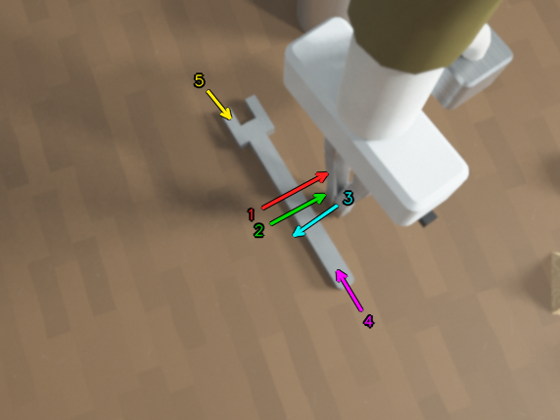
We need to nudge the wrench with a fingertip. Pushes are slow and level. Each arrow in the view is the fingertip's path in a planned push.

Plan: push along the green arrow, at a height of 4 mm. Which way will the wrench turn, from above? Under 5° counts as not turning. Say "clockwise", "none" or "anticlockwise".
anticlockwise

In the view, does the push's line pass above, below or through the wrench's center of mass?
Below it

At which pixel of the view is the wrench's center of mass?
(285, 185)

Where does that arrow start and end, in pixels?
From (271, 223) to (323, 195)
